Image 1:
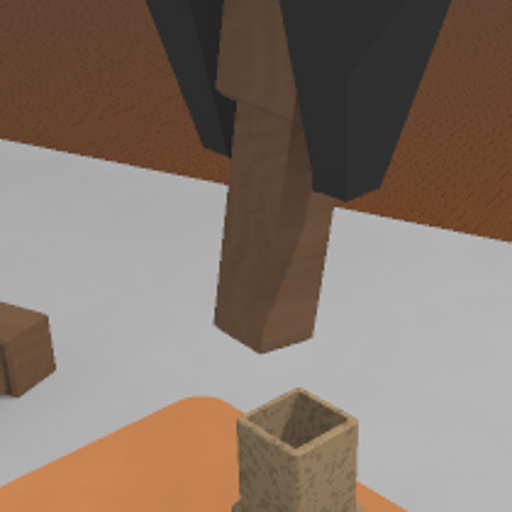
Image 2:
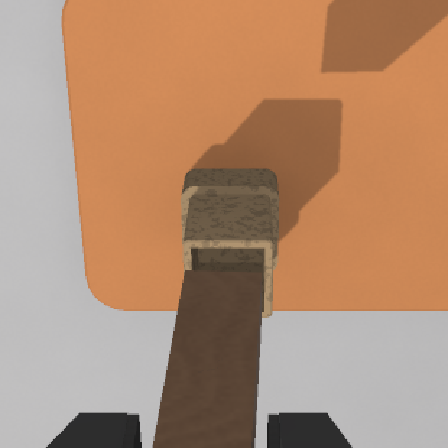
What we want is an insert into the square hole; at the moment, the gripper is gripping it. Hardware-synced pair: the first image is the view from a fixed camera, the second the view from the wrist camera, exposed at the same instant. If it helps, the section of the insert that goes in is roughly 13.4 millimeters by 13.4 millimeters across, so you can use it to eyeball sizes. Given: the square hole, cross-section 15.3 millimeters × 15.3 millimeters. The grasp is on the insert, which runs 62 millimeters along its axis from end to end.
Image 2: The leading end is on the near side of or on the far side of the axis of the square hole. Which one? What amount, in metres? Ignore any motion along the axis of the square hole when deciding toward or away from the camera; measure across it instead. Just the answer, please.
Near side, 0.0092 m

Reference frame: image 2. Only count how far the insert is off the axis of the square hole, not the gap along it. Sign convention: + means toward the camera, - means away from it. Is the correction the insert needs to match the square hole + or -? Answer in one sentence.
The correction is -.

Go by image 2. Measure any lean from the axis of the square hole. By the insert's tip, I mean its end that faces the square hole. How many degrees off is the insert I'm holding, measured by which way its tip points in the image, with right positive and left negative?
2°

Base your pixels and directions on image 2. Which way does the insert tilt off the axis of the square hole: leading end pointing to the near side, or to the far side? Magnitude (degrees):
Near side, 9 degrees

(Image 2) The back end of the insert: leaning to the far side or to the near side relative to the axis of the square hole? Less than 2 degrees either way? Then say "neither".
Far side

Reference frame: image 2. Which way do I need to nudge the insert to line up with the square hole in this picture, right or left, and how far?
Right, 0.7 mm

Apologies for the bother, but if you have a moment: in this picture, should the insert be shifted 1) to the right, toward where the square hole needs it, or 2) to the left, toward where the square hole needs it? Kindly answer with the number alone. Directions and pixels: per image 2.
1
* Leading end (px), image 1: (262, 335)
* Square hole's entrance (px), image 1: (297, 418)
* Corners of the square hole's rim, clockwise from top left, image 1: (245, 418), (298, 390), (349, 419), (295, 449)
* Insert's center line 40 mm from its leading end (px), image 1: (291, 122)
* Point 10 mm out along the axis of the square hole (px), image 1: (297, 377)
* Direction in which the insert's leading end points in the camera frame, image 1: [-0.11, 0.84, 0.54]
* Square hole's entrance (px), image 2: (228, 280)
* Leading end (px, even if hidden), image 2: (224, 298)
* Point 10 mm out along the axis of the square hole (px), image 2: (227, 304)
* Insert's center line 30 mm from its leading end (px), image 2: (210, 422)
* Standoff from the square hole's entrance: 0.0234 m
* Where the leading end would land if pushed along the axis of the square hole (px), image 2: (226, 240)
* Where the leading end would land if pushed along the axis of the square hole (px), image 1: (264, 437)
